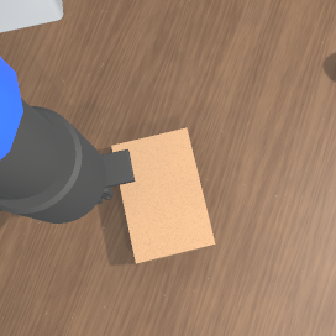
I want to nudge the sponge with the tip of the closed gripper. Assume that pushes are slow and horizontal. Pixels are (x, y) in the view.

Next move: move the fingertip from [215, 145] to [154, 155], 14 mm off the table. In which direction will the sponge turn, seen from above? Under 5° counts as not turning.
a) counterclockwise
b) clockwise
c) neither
a
